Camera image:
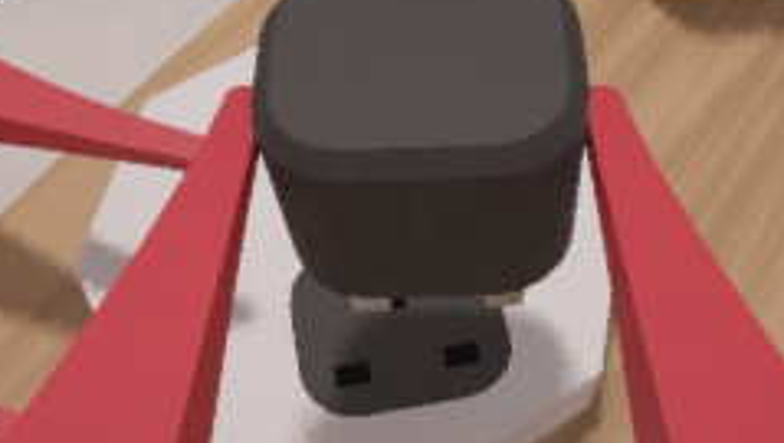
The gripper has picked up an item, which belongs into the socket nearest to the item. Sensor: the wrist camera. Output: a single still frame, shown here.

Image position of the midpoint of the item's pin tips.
(437, 249)

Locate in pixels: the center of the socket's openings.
(398, 322)

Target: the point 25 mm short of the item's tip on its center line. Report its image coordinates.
(429, 171)

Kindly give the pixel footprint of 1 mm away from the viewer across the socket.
4.4

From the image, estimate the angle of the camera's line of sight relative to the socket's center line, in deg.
25

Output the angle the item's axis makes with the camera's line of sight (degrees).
28

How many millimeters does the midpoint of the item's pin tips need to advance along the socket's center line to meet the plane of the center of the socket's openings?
34 mm

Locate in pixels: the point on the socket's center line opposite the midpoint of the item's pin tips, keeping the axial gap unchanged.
(391, 240)

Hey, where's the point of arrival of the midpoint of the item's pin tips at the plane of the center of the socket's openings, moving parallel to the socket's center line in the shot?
(438, 330)

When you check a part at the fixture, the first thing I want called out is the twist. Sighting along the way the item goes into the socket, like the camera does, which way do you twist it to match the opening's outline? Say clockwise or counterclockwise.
counterclockwise

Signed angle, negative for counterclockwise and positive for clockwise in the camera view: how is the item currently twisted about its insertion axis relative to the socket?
11°

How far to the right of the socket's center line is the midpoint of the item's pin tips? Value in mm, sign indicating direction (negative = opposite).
8

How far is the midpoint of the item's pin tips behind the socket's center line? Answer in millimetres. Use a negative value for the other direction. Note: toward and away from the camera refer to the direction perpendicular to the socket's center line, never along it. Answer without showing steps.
-2

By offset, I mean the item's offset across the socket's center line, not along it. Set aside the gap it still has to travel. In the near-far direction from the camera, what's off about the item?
It's too near the camera.

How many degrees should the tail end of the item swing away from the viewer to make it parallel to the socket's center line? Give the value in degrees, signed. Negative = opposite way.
1

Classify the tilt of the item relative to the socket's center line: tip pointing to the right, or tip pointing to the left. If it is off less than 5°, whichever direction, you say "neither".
neither

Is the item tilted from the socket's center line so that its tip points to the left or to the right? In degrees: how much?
3° right

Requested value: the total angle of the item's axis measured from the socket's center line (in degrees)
3
